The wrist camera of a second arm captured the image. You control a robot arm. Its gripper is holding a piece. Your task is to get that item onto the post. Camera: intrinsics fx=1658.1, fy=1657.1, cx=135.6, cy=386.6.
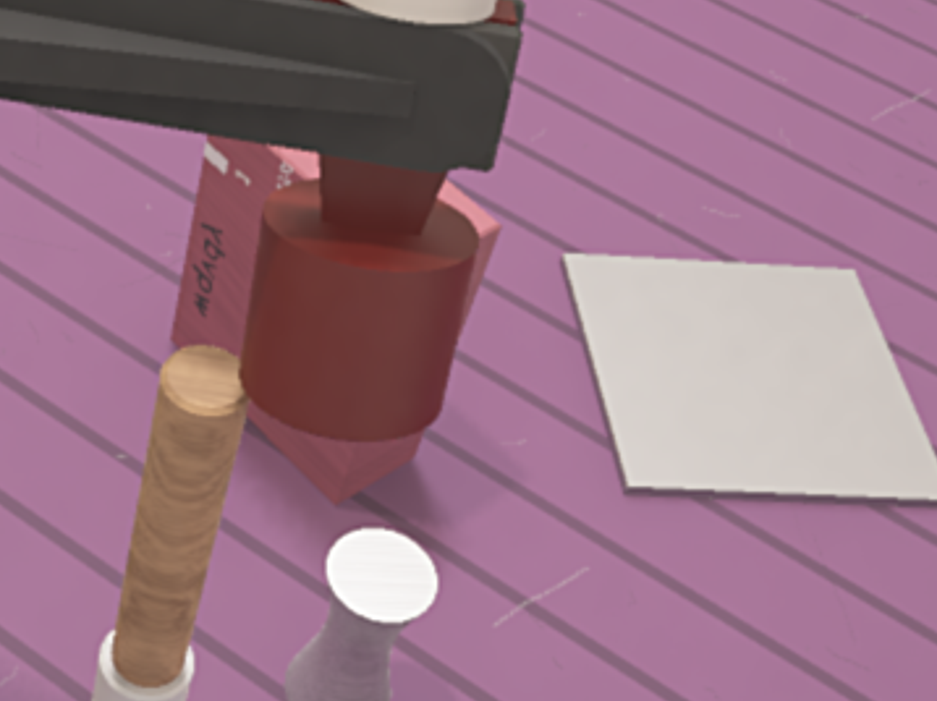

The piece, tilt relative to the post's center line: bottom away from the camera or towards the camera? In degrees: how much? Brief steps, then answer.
Bottom at (339, 388)
20 mm back along its center line: (373, 206)
If it were straight, that would be at (383, 245)
The difference has a component of 43.8 px away from the camera
At about 7.22 px/mm, that's 43.8 / 7.22 = 6.1 mm
Its tail end leans asin(6.1 / 20) = 18° that way, so its bottom points towards the camera
So: 18 degrees towards
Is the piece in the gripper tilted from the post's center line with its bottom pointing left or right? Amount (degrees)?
5 degrees right
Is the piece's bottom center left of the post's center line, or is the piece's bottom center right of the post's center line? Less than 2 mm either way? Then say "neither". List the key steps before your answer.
Bottom at (339, 388), post at (207, 376)
Gap along the axis ≈ 3.3 mm
Pushed straight on, it lands at (333, 409)
Its miss has a component of 130.3 px right
Scale that way ≈ 9.82 px/mm
Offset = 130.3 / 9.82 = 13.3 mm
So: right
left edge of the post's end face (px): (168, 366)
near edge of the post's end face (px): (198, 405)
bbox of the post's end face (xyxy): [167, 346, 247, 407]
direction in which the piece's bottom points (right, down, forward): [-0.10, 0.85, 0.51]
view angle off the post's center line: 42 degrees
